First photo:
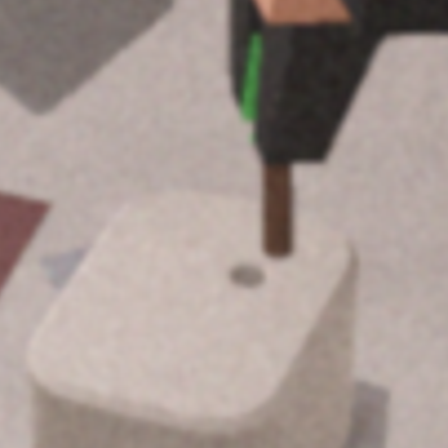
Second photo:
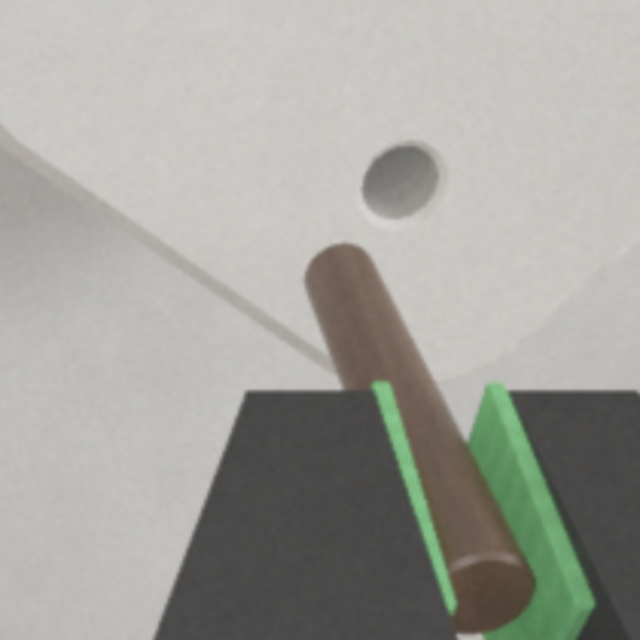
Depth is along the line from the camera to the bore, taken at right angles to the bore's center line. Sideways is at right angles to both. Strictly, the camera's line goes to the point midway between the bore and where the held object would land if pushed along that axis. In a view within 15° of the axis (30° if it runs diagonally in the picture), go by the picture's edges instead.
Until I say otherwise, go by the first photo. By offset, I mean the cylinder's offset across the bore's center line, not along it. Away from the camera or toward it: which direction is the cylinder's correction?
Away from the camera.
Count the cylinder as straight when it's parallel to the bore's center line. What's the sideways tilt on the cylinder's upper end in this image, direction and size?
Left, 2.4°
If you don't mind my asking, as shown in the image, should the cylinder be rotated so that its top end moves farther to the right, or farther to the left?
Its top end should move 2.4° farther to the right.
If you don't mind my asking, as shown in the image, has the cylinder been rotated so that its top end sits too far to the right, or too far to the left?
Its top end sits 2.4° too far to the left.
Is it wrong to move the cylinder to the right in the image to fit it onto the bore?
Yes
